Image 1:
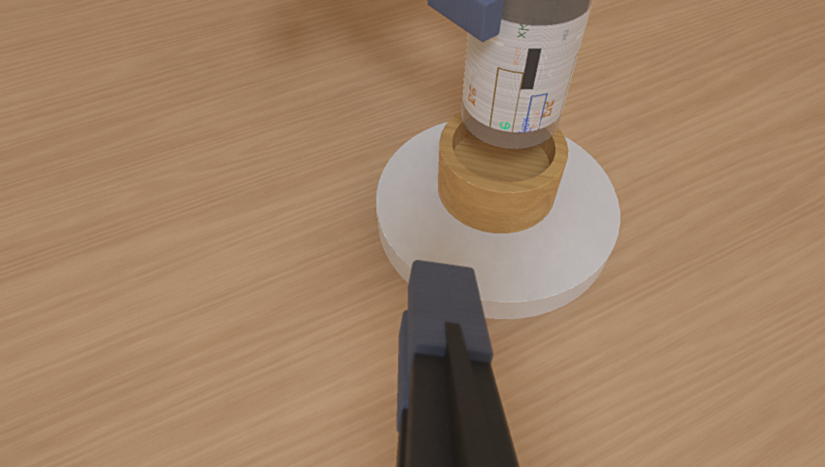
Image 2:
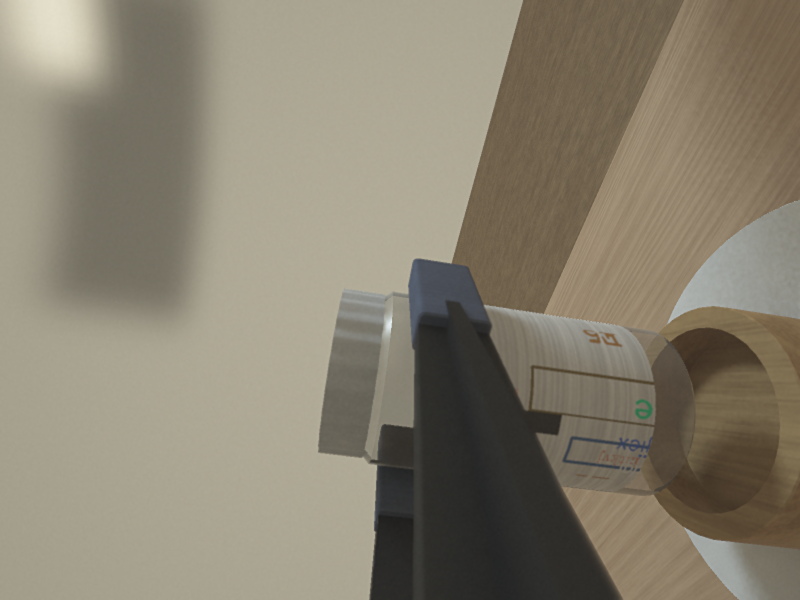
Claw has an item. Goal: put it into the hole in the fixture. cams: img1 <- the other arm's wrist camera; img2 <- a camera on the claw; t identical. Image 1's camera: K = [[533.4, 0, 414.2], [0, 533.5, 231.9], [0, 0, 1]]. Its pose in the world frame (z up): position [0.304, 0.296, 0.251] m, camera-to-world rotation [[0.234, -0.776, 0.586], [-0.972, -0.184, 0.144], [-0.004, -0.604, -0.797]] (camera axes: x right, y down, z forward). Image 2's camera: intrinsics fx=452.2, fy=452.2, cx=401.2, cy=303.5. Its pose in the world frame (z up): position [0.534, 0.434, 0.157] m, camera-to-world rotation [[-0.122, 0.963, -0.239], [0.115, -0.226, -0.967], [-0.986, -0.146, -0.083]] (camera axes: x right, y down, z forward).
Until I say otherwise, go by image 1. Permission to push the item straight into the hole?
Yes. It's lined up and straight, so push it straight in.

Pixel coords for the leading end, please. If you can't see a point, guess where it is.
(509,117)

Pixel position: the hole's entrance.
(503,144)

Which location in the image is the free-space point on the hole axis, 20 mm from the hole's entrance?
(508,115)

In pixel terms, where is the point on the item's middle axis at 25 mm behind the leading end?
(516,77)

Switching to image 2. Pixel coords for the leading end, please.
(640,409)

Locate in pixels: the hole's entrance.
(697,415)

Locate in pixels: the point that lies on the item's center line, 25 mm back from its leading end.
(564,399)

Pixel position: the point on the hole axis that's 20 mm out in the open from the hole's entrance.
(637,407)

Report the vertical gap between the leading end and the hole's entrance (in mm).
18 mm

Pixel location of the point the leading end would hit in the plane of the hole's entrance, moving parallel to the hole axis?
(695,417)

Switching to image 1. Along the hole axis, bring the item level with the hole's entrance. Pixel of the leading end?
(504,143)
